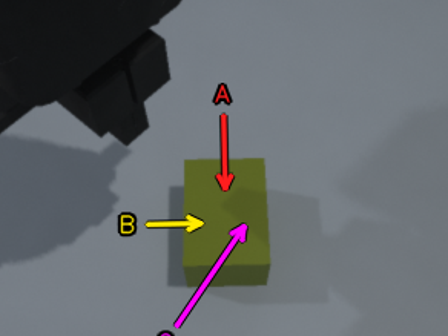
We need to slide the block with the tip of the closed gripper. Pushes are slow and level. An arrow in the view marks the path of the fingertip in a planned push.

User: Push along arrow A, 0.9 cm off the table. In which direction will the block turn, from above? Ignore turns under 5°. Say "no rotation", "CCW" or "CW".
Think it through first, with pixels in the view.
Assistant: The push goes from (223, 115) to (225, 188).
In the view, it goes mostly down.
The center of mass is at (225, 223). Projected to the push's height, it's at (225, 228).
The push's line passes through the center of mass.
Pushing down, through the center of mass, slides it with almost no turn.
Answer: no rotation
